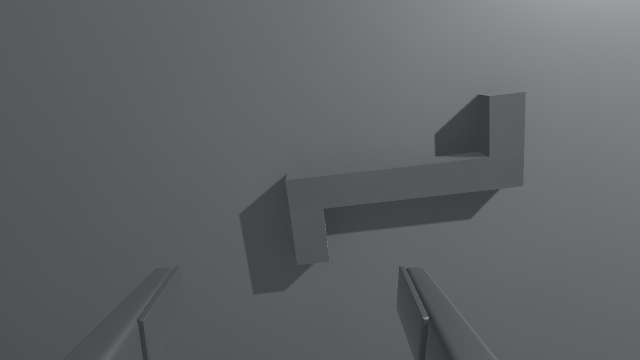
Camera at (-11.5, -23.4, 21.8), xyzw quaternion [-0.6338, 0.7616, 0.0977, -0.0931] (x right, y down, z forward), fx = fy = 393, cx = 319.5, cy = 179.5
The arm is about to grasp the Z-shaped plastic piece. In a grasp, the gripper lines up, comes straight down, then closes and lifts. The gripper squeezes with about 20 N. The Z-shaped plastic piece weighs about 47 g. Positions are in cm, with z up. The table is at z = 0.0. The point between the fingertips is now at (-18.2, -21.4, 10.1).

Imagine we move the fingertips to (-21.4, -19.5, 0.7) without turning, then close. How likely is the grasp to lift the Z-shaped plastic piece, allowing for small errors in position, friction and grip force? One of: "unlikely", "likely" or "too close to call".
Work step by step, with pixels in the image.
Open fingertips: (218, 256) and (339, 255)
Their height above the table: 0.7 cm
Way in: clear.
The fingers overlap it by 0.7 cm from their tips.
Width at the pads: 1.7 cm
Once gripped, the pads press on it head-on.
Weight: about 47 g
Center of mass: (402, 179), 6.7 cm horizontally from the middle of where it's gripped
The pads can hold that.
Answer: likely
